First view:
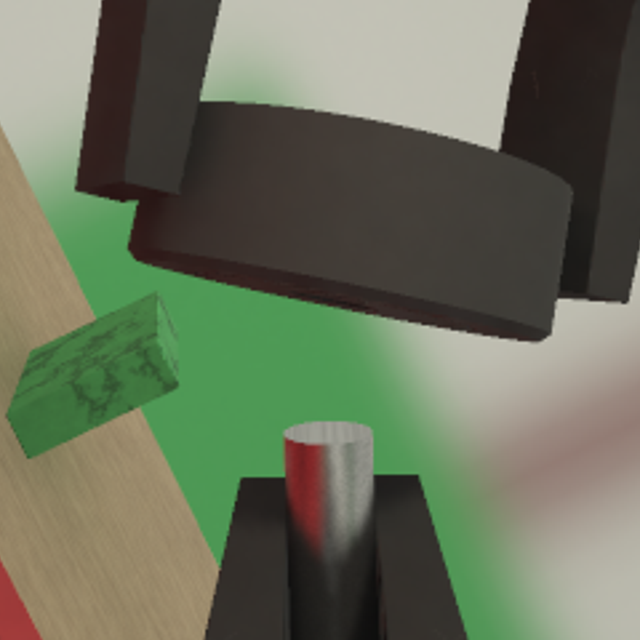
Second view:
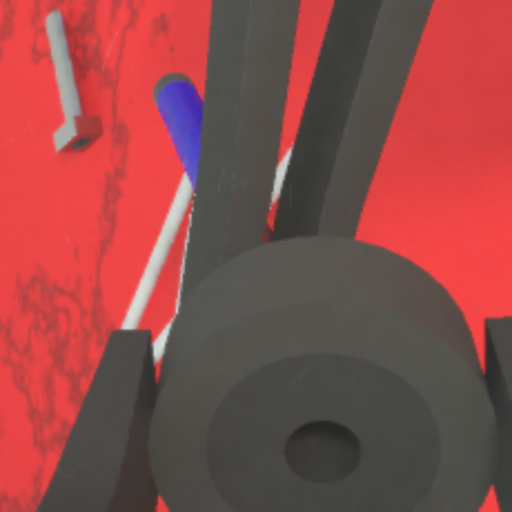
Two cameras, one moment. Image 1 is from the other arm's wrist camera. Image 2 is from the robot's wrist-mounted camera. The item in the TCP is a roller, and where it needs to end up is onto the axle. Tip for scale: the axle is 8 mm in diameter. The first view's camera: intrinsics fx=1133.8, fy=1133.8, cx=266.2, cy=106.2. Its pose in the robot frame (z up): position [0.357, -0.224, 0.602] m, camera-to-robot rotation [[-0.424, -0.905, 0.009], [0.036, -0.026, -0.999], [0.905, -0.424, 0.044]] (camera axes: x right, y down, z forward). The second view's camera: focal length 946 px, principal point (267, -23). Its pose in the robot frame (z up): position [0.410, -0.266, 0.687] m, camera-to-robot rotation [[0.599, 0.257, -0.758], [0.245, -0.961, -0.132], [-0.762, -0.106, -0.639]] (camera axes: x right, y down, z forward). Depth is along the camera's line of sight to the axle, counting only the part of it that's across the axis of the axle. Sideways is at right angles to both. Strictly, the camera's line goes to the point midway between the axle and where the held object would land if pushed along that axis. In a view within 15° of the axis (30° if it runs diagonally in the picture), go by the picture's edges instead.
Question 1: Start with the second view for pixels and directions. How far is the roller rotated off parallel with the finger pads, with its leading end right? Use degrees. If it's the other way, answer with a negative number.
0

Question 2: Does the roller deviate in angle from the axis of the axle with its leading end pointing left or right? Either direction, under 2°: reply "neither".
Right

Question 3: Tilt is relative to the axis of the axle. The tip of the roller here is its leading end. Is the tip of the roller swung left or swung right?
It's swung right.

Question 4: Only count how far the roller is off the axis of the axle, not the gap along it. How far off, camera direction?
1.9 mm too close to the camera.
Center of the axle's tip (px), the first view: (327, 432)
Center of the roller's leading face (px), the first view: (333, 301)
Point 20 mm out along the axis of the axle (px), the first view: (320, 208)
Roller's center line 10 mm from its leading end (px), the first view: (354, 190)
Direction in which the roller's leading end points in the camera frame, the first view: [-0.20, 0.96, -0.19]
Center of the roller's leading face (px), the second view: (319, 369)
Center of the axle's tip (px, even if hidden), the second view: (293, 329)
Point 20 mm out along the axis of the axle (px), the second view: (342, 426)
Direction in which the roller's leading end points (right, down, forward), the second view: [0.02, -0.29, 0.96]
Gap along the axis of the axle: 11.9 mm
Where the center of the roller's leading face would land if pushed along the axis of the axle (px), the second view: (291, 316)
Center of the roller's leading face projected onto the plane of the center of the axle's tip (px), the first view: (338, 437)

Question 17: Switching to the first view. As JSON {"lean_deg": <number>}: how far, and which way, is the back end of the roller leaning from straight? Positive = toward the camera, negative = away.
{"lean_deg": -10}

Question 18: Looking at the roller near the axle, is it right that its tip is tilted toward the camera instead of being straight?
Yes
